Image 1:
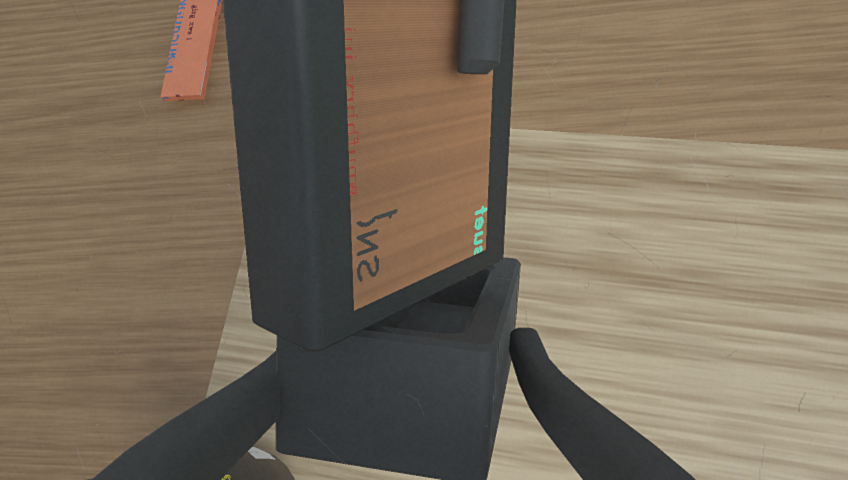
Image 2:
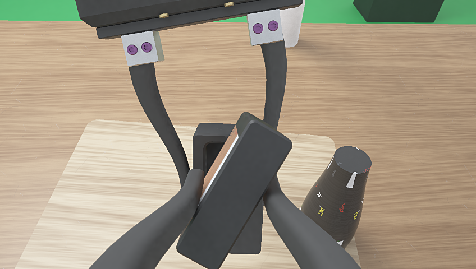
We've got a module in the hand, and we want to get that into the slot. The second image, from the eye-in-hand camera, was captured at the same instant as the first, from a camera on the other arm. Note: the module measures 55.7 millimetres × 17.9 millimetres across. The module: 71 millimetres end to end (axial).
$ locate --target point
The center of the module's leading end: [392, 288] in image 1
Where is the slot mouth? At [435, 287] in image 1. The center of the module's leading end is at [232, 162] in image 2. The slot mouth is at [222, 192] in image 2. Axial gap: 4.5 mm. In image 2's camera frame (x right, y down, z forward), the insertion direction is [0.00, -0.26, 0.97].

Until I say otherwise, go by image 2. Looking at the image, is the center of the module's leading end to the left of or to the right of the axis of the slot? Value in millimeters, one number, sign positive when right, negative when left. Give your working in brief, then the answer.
Leading end at [232, 162], slot at [222, 192]
Gap along the axis ≈ 4.5 mm
Pushed straight in, it lands at [232, 159]
Its miss has a component of 8.0 px right
Scale that way ≈ 1.78 px/mm
Offset = 8.0 / 1.78 = 4.5 mm
So: 4.5
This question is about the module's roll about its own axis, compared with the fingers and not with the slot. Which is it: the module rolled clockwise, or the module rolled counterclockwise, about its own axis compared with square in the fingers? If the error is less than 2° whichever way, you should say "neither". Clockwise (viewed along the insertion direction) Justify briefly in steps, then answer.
Across its leading end, its midline runs from [219, 154] to [245, 169]
Square in the fingers, that would run from [217, 161] to [247, 162]
So it's rolled about 28° clockwise
So: clockwise
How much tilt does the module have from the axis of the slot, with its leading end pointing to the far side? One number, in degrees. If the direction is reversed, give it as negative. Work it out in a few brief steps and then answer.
If it were straight, the module would be seen about 19° from end-on
It's seen about 10° from end-on
Its tail end leans 19 - 10 = 9° to the near side, so its leading end points to the far side
So: 9
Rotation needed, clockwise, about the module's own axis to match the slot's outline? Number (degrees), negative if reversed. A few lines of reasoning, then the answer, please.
Across its leading end, its midline runs from [219, 154] to [245, 169]
Matched to the slot, that would run from [217, 161] to [247, 162]
So it's rolled about 28° clockwise
So: -28
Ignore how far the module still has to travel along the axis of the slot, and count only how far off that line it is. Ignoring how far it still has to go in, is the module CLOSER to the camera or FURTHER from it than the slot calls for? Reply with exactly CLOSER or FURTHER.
CLOSER
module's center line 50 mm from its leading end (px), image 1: [389, 21]
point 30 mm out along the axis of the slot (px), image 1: [443, 154]
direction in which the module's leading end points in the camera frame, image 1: [-0.01, 0.94, 0.34]
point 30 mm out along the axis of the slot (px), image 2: [219, 217]
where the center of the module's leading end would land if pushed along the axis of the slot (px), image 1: [391, 310]
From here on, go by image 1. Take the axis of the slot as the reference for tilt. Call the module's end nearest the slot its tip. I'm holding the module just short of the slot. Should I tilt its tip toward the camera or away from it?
Toward the camera.
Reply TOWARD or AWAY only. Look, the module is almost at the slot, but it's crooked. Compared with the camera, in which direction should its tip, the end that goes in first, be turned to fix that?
TOWARD
